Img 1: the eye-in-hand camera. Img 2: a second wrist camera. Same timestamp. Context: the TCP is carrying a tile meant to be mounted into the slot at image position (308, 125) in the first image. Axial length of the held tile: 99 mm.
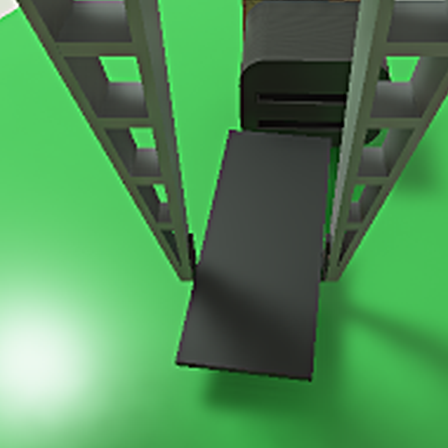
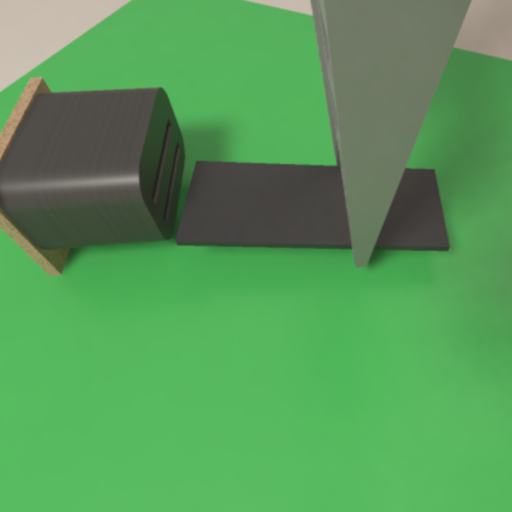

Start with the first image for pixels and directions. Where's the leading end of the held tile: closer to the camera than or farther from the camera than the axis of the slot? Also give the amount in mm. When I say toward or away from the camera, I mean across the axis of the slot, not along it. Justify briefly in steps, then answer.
The first image: tip at (279, 136), slot at (308, 125)
The second image: tip at (186, 200), slot at (172, 180)
Let g be the gap along the axis, d the offset away from the first image's camera, and s the offset to the right in the first image
s ≈ -11.1 mm
In the first image it looks 3.4 mm out along the axis: 0.61 g + 0.79 d + 0.03 s = 3.4
In the second image it looks 4.5 mm out along the axis: 0.96 g + 0.22 d + 0.19 s = 4.5
Solving: g = 7.0 mm, d = -0.7 mm
=> 0.7 mm closer

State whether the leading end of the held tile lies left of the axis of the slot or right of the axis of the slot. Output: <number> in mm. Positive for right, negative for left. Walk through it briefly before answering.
Tip at (279, 136), slot at (308, 125)
Gap along the axis ≈ 6.9 mm
Pushed straight in, it lands at (280, 125)
Its miss has a component of 28.0 px left
Scale that way ≈ 2.53 px/mm
Offset = 28.0 / 2.53 = 11.1 mm
=> -11.1

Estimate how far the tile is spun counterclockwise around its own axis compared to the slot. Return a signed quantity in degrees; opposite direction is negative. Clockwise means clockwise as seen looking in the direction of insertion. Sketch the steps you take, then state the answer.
Across its tip, its midline runs from (229, 132) to (331, 140)
Matched to the slot, that would run from (229, 132) to (331, 140)
So it's rolled about 0°
=> 0

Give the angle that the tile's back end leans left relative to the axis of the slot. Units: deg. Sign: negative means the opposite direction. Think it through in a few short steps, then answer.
Tip at (279, 136)
50 mm back along its center line: (264, 237)
If it were straight, that would be at (277, 233)
The difference has a component of 13.3 px left
At about 2.97 px/mm, that's 13.3 / 2.97 = 4.5 mm
Its back end leans asin(4.5 / 50) = 5° that way, so its tip points right
=> 5

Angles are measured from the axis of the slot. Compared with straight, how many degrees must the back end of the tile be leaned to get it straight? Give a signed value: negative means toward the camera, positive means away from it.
-3°

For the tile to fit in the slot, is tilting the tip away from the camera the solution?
Yes
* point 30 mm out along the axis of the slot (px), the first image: (309, 178)
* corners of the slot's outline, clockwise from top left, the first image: (257, 121), (359, 123), (358, 130), (257, 127)
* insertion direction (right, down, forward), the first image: [0.04, -0.81, 0.59]
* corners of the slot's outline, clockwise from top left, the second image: (177, 142), (179, 147), (166, 223), (163, 217)
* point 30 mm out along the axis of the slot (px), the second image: (248, 175)
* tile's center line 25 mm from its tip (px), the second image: (253, 202)
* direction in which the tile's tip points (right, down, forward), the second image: [-1.00, -0.03, -0.07]
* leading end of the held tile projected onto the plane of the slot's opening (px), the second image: (168, 201)
